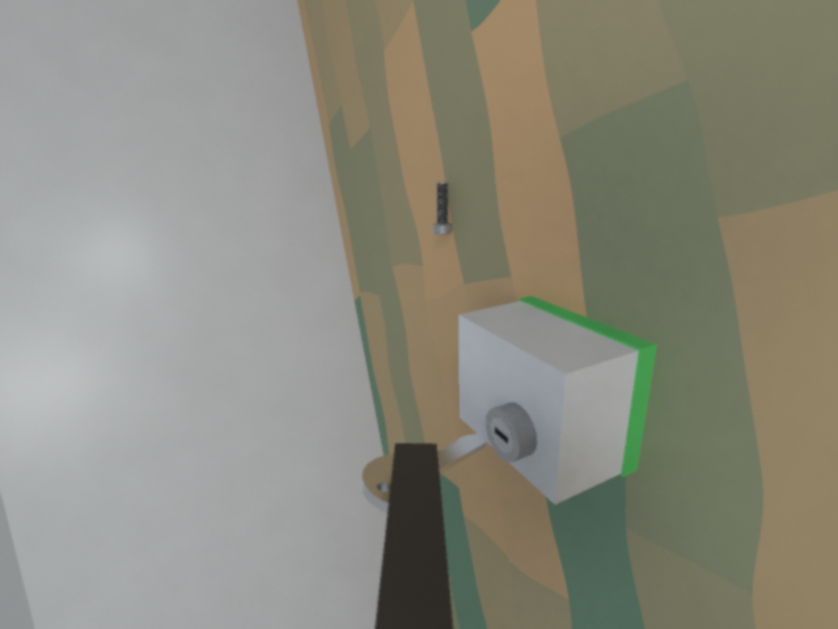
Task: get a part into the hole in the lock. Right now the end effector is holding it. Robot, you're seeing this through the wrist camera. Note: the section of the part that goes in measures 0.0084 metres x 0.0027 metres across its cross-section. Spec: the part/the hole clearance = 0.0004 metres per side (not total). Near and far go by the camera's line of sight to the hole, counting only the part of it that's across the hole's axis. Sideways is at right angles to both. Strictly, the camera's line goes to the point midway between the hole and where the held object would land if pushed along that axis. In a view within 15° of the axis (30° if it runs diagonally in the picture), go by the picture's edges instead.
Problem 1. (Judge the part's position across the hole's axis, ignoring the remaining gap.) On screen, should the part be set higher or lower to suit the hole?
lower
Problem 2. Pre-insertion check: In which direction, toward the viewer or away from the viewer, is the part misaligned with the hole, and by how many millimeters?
Toward the viewer, 2.0 mm
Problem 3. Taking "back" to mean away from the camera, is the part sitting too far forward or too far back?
too far forward
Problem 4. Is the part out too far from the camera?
No
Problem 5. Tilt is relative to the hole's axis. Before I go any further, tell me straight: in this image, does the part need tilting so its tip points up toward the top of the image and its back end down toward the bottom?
No
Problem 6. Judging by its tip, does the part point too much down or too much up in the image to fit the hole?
up
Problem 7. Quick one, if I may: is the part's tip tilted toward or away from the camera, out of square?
Away
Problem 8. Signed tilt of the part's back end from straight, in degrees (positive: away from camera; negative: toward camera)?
-20°
